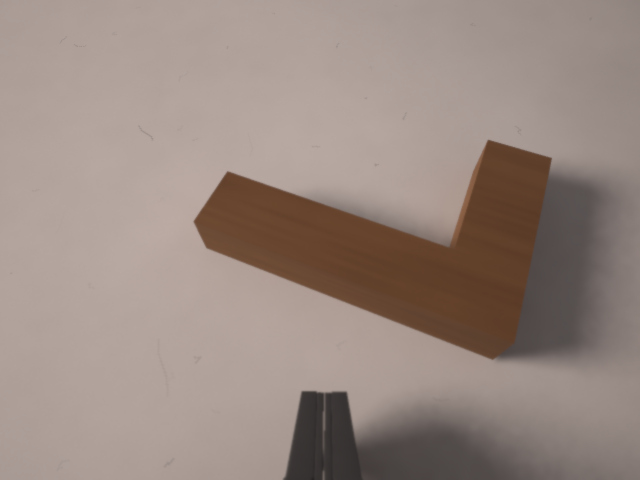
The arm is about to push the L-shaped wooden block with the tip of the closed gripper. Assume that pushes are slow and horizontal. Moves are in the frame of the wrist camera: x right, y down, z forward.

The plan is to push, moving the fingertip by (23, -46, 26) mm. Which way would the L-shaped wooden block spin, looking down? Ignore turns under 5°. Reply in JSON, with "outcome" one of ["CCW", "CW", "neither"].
{"outcome": "neither"}
